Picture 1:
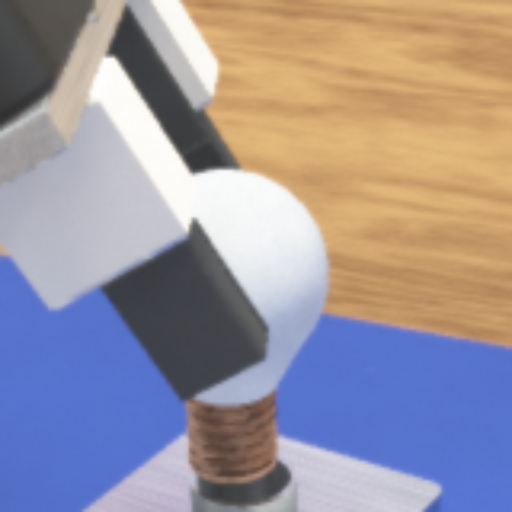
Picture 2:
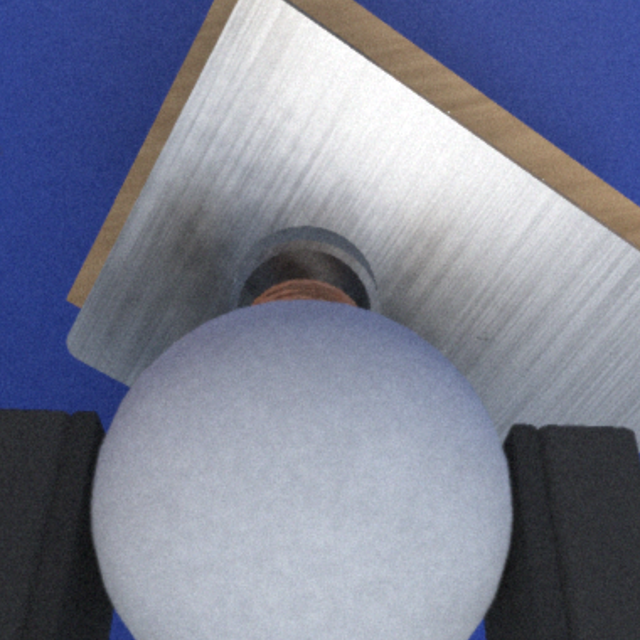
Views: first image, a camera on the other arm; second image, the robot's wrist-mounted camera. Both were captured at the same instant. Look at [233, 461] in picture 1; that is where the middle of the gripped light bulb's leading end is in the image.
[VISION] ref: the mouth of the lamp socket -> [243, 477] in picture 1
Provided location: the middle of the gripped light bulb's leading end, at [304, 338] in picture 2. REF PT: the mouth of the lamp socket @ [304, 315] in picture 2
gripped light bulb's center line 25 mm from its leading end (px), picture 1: [228, 341]
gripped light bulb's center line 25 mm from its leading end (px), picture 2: [302, 432]
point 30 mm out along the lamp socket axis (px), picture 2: [299, 423]
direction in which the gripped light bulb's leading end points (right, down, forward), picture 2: [0.00, -0.48, 0.88]
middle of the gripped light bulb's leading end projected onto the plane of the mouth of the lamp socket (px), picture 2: [304, 328]
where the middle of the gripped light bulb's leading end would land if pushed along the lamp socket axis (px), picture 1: [234, 477]

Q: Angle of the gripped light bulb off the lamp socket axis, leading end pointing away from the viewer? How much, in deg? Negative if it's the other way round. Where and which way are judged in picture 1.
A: 0.6

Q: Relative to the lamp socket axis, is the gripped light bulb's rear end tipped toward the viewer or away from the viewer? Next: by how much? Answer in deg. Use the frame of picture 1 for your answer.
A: toward, 0.6°

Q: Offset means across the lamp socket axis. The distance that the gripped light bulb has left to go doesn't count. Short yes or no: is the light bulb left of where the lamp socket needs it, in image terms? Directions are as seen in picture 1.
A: Yes

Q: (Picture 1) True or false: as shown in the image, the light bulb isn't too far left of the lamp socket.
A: False
